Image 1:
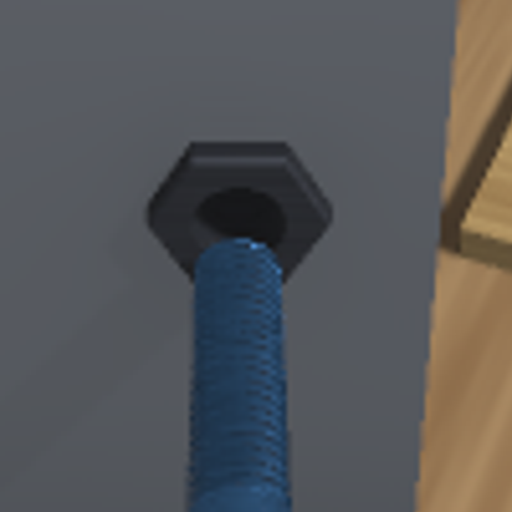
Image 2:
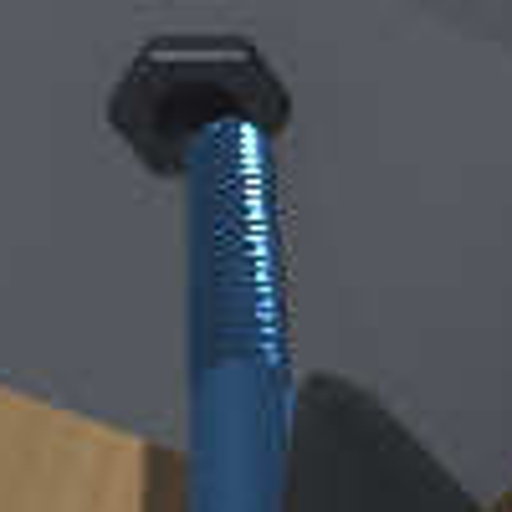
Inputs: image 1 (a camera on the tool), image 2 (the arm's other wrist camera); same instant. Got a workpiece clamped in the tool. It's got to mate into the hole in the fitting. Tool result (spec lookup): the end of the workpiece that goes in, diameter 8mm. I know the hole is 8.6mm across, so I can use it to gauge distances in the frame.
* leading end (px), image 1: [237, 269]
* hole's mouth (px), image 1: [239, 225]
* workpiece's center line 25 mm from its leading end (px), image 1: [239, 504]
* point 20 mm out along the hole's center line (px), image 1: [240, 393]
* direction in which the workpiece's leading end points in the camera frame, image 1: [-0.01, -0.52, 0.86]
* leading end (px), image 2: [229, 150]
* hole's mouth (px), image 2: [199, 119]
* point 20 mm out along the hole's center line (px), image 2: [193, 290]
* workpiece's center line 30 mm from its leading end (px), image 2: [242, 441]
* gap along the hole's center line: 2.1 mm
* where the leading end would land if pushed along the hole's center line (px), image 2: [230, 134]
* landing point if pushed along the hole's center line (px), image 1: [237, 253]

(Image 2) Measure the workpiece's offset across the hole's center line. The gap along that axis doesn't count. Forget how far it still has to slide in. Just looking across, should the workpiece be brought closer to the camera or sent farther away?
closer

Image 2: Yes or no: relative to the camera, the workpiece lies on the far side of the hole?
Yes

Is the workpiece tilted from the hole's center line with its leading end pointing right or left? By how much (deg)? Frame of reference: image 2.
left, 2°

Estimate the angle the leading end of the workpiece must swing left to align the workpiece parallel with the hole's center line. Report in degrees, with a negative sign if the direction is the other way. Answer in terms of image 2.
-2

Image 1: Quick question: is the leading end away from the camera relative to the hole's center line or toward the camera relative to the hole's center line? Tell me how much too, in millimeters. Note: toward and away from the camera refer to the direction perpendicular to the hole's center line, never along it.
away, 3.3 mm

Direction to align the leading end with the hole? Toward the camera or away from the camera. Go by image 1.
toward
